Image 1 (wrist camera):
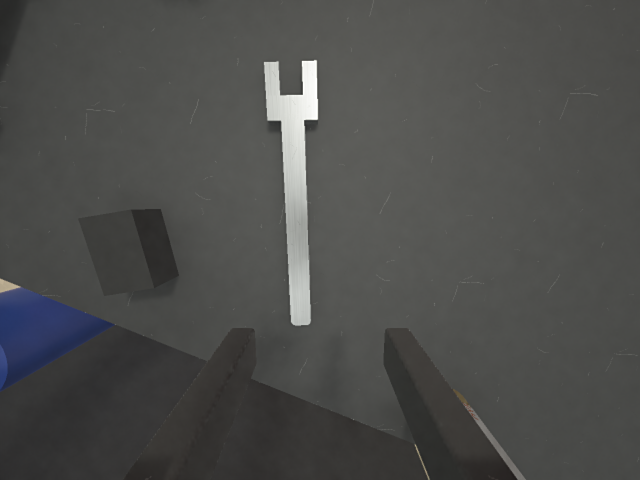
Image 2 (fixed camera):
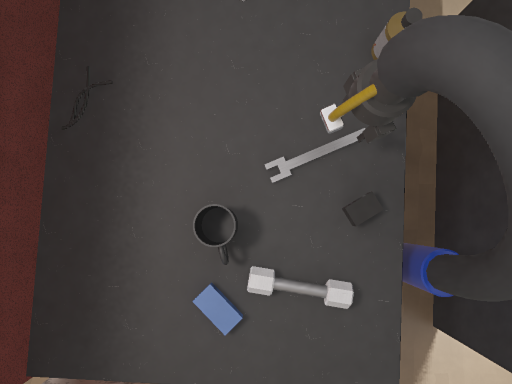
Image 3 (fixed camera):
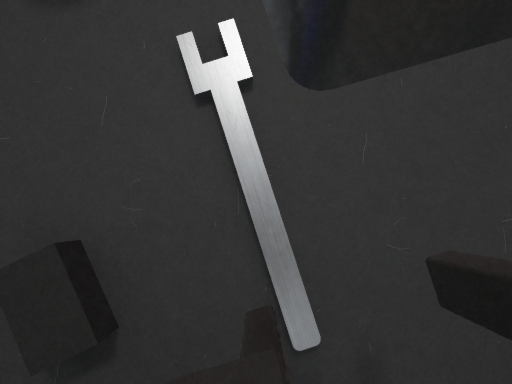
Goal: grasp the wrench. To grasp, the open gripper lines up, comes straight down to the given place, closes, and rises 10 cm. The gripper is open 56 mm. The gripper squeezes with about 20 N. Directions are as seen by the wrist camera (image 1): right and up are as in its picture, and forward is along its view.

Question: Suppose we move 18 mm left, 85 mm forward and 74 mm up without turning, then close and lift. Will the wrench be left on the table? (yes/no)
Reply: no

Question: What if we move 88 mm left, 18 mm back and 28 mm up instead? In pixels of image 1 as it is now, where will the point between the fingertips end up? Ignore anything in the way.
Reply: (72, 292)

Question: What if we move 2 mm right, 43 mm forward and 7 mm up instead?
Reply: (323, 303)

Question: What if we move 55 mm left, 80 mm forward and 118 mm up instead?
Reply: (251, 152)

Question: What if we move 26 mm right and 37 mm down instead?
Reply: (378, 431)
